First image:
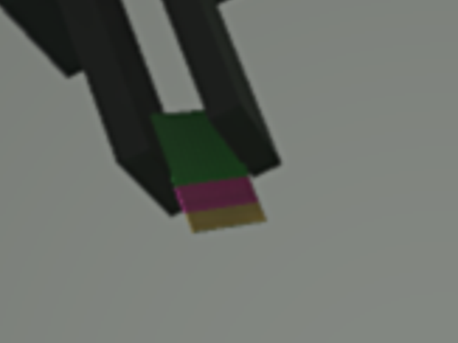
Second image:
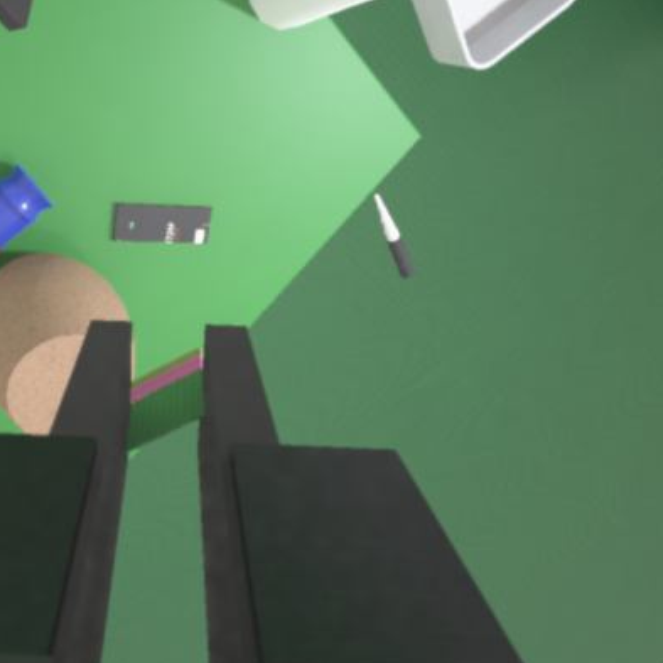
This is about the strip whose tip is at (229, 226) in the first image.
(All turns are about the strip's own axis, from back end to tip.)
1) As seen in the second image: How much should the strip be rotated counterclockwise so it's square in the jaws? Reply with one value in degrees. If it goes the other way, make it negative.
-31
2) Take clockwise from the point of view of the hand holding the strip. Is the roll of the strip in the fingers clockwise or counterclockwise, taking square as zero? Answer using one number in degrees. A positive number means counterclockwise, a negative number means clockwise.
31
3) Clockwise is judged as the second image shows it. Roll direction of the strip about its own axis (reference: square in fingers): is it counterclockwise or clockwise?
counterclockwise
